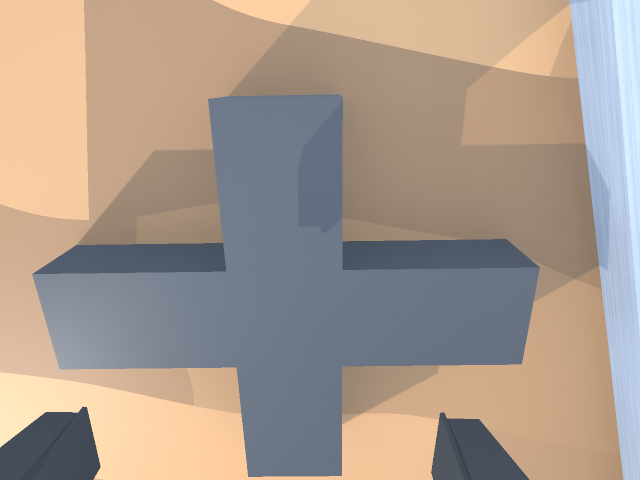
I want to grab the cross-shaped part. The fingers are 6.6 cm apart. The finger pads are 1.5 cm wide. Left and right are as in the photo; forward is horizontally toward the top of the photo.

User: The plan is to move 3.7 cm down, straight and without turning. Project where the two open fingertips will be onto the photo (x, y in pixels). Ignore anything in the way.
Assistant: [163, 330] and [401, 334]

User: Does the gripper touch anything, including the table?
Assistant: Yes

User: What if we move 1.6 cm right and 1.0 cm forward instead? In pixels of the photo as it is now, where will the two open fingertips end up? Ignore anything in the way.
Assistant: [168, 397] and [524, 403]

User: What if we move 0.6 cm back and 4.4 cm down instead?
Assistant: [174, 333] and [395, 337]

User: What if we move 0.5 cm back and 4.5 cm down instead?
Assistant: [175, 330] and [395, 333]
